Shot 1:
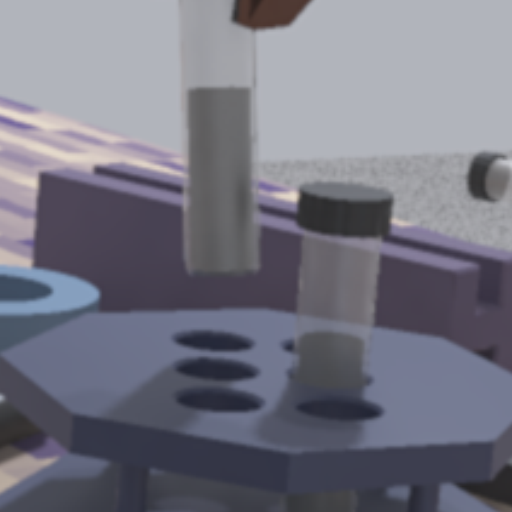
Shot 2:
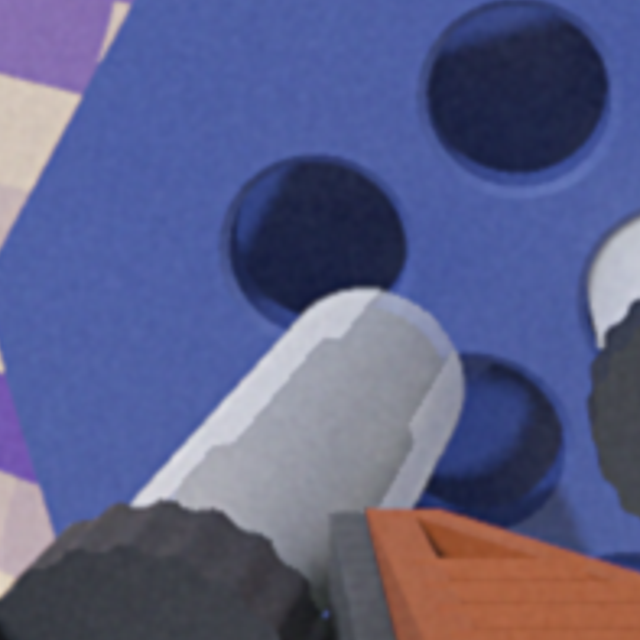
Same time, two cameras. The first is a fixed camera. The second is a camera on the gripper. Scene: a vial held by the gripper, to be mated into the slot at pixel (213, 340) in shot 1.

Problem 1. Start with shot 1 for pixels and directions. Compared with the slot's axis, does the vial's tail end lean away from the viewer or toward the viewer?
away
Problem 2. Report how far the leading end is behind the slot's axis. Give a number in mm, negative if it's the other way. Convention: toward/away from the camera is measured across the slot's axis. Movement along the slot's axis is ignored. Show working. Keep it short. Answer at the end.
Shot 1: leading end at (223, 272), slot at (213, 340)
Shot 2: leading end at (372, 378), slot at (317, 252)
Let g be the gap along the axis, d the offset away from shot 1's camera, and s the offset to the right in shot 1
s ≈ 0.7 mm
In shot 1 it looks 12.2 mm out along the axis: 0.97 g + 0.24 d = 12.2
In shot 2 it looks 6.8 mm across the axis (right is positive): -0.82 d + 0.57 s = 6.8
Solving: g = 14.5 mm, d = -7.8 mm
=> -7.8
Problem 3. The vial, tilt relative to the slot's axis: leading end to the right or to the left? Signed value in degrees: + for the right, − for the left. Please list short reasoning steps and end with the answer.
Leading end at (223, 272)
30 mm back along its center line: (219, 102)
If it were straight, that would be at (237, 104)
The difference has a component of 18.1 px to the left
At about 5.69 px/mm, that's 18.1 / 5.69 = 3.2 mm
Its tail end leans asin(3.2 / 30) = 6° that way, so its leading end points to the right
=> 6
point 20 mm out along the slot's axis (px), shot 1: (222, 232)
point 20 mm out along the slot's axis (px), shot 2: (294, 314)
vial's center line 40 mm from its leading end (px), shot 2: (234, 576)
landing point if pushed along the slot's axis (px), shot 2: (382, 327)
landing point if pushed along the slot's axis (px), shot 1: (216, 351)
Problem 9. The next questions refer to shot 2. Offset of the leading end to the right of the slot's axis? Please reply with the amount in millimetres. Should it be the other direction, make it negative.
5.2
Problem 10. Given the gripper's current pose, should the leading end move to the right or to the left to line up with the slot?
left
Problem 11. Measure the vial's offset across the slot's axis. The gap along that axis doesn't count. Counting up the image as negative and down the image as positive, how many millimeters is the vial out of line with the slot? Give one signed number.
+5.8 mm
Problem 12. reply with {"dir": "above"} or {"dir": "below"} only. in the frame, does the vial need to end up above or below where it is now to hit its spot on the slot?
{"dir": "above"}
